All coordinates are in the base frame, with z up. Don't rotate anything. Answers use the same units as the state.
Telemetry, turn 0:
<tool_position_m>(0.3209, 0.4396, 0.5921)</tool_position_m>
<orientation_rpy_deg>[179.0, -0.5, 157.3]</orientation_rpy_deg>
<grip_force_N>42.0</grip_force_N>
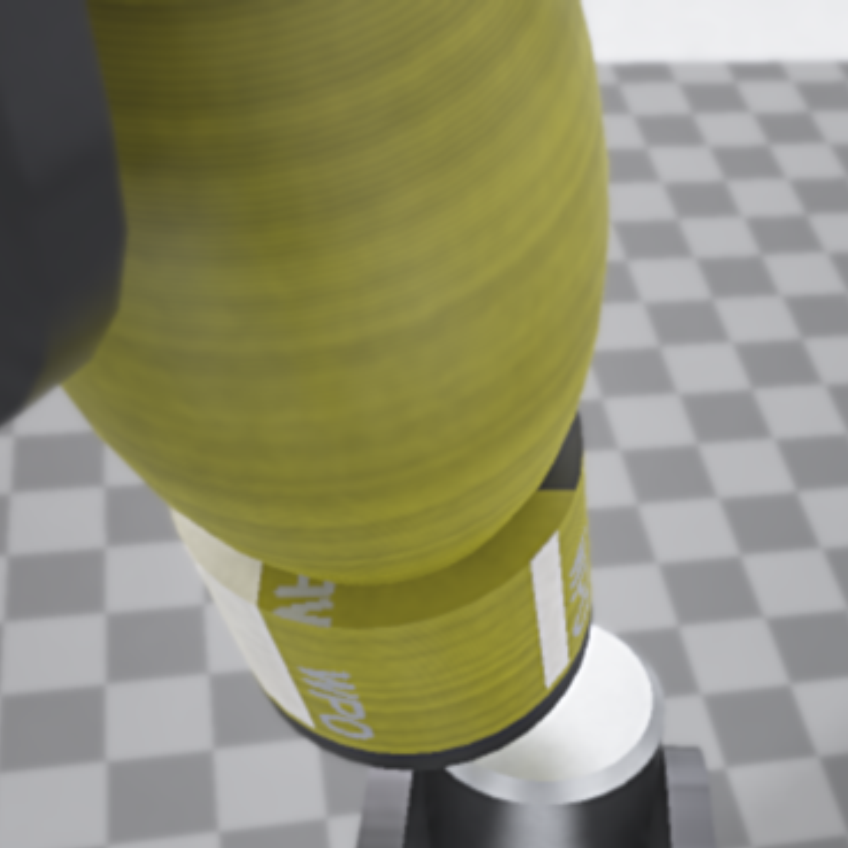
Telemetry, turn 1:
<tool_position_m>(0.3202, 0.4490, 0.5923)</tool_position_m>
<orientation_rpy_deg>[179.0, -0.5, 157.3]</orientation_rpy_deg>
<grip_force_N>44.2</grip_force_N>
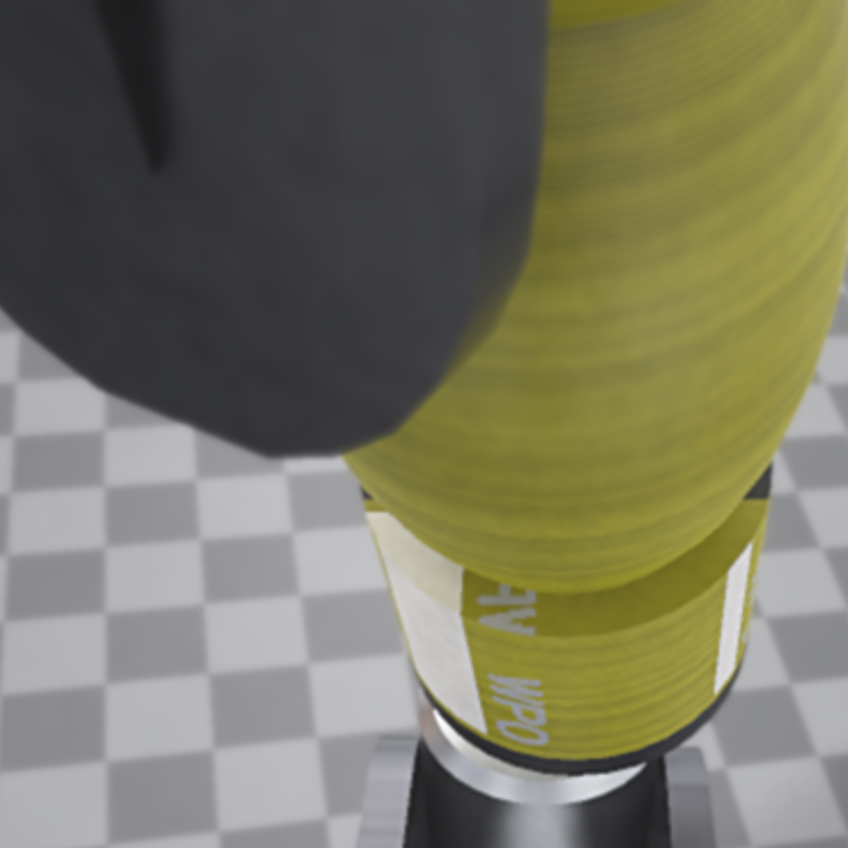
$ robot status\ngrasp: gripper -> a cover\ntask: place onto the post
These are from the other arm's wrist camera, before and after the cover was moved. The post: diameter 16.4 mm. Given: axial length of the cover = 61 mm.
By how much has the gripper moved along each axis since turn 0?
(-0.0007, 0.0094, 0.0002)
